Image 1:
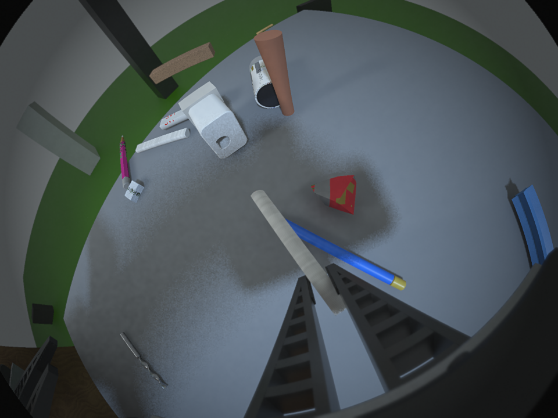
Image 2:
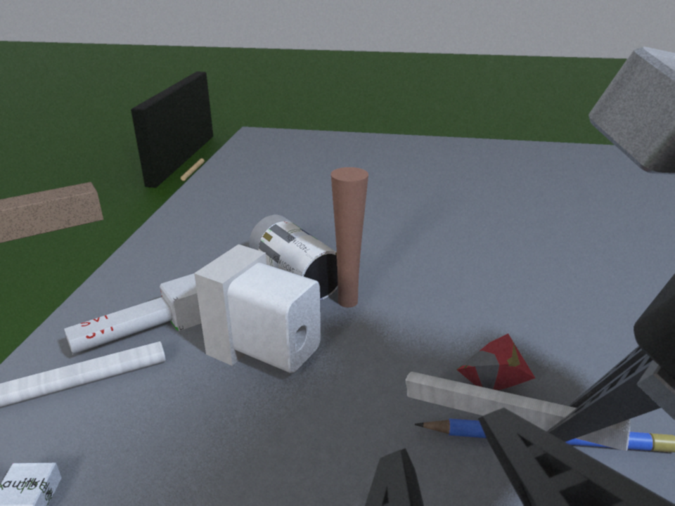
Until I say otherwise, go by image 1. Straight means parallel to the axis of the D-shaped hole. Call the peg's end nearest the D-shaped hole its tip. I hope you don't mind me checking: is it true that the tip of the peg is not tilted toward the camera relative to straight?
Yes

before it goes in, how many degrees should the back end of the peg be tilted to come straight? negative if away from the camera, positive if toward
-10°

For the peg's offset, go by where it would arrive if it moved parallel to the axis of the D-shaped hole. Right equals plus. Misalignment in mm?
-1.5 mm

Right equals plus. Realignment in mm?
1.5 mm
